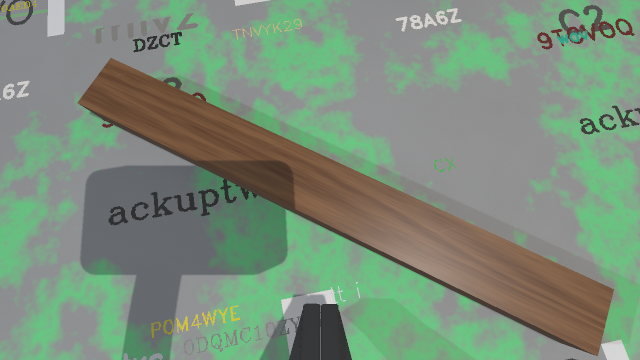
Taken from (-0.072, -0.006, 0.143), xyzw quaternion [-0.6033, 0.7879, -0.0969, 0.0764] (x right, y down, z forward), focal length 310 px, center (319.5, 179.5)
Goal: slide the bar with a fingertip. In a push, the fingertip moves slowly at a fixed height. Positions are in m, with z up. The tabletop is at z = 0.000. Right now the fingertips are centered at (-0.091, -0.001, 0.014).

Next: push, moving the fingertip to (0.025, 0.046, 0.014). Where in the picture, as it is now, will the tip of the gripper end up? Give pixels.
(158, 79)

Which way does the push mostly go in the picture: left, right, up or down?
up

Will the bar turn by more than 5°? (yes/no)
yes
